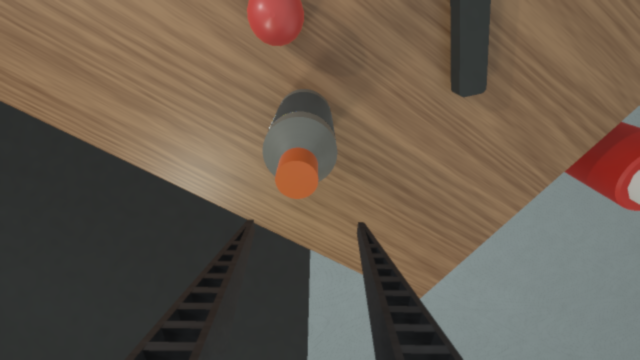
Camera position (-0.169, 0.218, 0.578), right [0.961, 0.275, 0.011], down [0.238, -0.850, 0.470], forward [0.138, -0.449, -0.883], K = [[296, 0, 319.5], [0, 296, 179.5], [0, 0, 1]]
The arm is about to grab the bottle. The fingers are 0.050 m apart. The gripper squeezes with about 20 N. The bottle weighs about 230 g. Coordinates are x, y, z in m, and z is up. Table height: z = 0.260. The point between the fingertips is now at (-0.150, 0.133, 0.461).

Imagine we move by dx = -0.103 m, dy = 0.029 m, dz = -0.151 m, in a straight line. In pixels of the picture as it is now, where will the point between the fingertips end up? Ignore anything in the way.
(201, 64)

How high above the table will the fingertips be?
0.049 m

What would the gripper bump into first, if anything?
Nothing

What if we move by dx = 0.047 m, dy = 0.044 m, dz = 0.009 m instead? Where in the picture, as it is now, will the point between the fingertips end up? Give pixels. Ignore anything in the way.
(442, 181)

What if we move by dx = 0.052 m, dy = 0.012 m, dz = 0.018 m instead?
(426, 256)

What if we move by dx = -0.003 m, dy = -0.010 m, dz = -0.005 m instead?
(296, 234)

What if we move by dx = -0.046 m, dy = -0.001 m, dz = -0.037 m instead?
(230, 171)
